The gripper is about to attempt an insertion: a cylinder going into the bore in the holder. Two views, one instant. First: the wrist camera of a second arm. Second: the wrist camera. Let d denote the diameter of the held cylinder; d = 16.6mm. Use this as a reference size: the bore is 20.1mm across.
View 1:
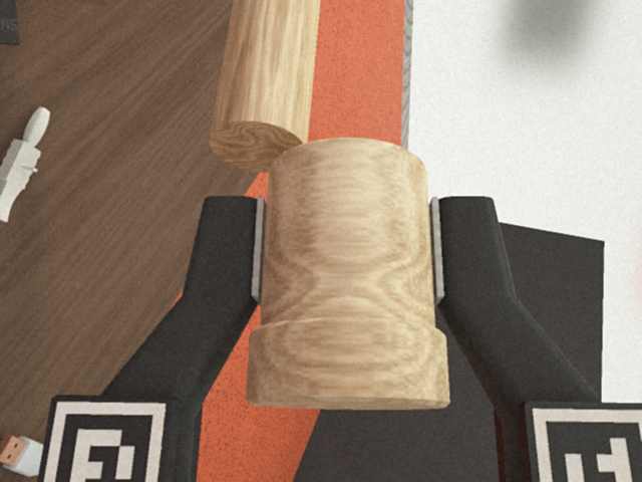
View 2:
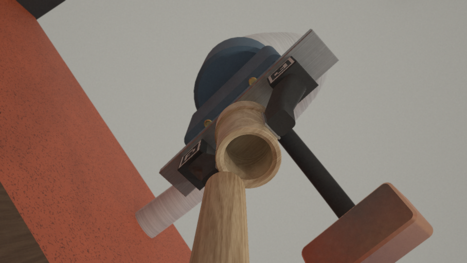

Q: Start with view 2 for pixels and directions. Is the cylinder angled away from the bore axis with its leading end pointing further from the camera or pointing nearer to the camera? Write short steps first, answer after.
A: Leading end at (224, 190)
30 mm back along its center line: (222, 226)
If it were straight, that would be at (223, 232)
The difference has a component of 6.1 px nearer to the camera
At about 2.61 px/mm, that's 6.1 / 2.61 = 2.3 mm
Its back end leans asin(2.3 / 30) = 4° that way, so its leading end points further from the camera
Final answer: further
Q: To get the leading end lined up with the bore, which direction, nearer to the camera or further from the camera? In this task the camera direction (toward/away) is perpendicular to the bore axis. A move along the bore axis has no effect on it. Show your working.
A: View 2: leading end at (224, 190), bore at (248, 159)
View 1: leading end at (258, 148), bore at (347, 175)
Let g be the gap along the axis, d the offset away from view 2's camera, and s the offset to the right in view 2
s ≈ -9.8 mm
In view 2 it looks 11.8 mm out along the axis: 0.39 g + 0.92 d + 0.07 s = 11.8
In view 1 it looks 4.6 mm out along the axis: 0.9 g + 0.32 d + 0.29 s = 4.6
Solving: g = 4.1 mm, d = 11.9 mm
Final answer: nearer
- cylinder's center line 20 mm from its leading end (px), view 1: (270, 56)
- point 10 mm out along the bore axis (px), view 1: (347, 124)
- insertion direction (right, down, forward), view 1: [-0.02, 0.94, -0.33]
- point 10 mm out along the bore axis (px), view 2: (249, 169)
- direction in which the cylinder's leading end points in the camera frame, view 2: [0.02, -0.25, 0.97]
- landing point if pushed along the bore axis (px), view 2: (225, 186)
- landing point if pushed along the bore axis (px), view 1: (256, 170)
